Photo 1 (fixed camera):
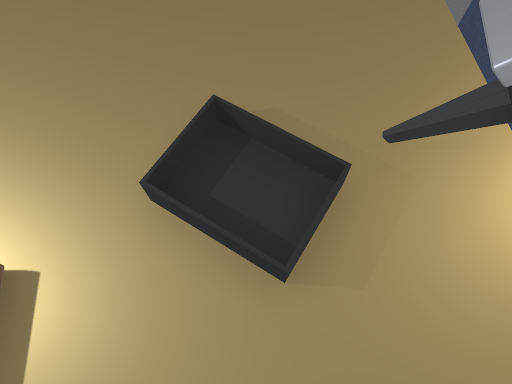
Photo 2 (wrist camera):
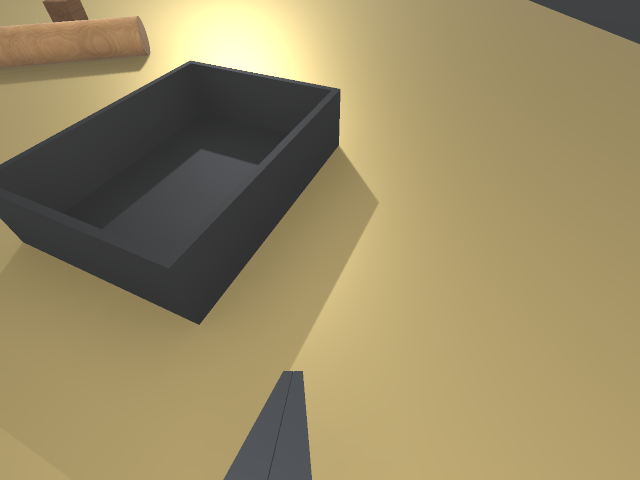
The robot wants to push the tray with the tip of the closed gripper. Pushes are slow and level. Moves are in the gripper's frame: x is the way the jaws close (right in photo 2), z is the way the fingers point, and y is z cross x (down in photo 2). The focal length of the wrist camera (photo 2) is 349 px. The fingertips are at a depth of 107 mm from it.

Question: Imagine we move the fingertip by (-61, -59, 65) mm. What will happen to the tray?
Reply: It slides, and turns clockwise by about 15° (seen from above).

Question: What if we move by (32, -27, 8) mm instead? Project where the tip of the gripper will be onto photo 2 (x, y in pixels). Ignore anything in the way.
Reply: (396, 299)

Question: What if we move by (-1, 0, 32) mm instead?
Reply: (297, 349)

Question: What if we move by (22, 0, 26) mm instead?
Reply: (359, 355)

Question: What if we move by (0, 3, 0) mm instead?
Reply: (293, 401)

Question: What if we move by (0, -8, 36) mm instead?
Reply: (301, 326)
